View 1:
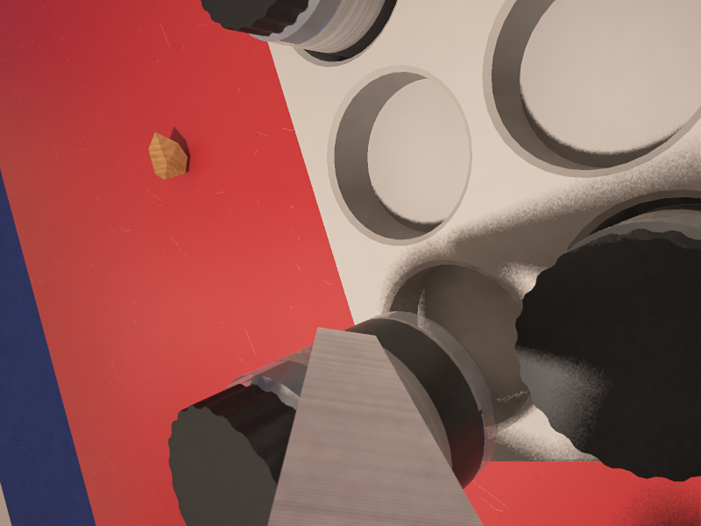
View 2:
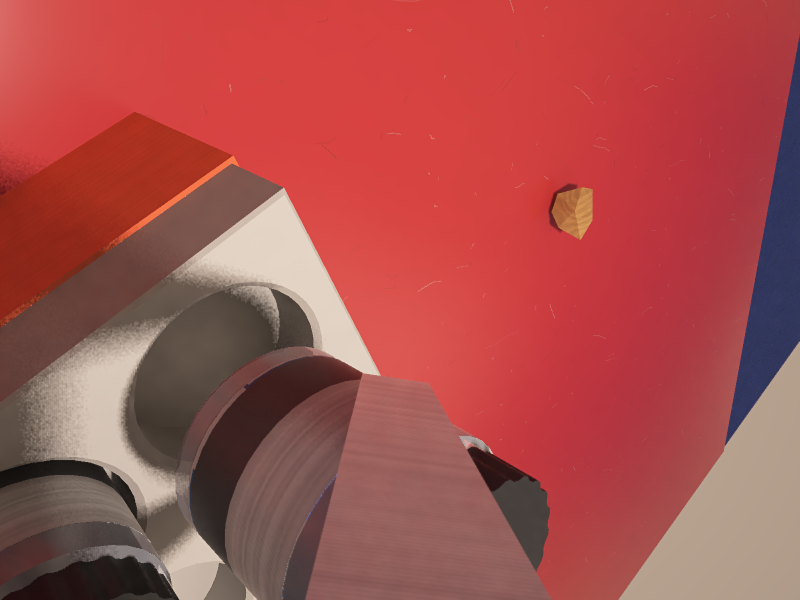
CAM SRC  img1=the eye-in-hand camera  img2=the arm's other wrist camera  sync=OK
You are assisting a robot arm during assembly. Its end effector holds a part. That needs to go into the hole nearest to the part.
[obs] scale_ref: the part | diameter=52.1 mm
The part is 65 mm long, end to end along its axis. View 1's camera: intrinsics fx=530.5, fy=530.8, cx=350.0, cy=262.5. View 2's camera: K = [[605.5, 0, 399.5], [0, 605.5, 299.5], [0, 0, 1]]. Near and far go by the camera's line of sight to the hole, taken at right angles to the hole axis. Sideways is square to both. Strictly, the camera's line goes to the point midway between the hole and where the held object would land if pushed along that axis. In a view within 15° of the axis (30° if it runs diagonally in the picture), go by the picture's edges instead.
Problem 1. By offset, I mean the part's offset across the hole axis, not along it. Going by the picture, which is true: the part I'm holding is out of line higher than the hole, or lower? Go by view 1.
lower
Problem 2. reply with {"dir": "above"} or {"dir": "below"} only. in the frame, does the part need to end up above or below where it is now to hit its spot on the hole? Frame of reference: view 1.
{"dir": "above"}
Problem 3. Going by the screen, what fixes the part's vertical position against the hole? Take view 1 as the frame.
Bring it higher
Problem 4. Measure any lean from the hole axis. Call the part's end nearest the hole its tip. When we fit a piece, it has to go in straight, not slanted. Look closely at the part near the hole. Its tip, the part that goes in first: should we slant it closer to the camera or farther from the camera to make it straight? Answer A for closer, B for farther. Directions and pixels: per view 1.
B
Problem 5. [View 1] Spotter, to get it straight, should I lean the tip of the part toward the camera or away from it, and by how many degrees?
Away from the camera, 5°
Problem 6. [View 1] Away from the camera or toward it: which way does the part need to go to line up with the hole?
away
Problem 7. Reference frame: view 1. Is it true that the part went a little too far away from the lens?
No
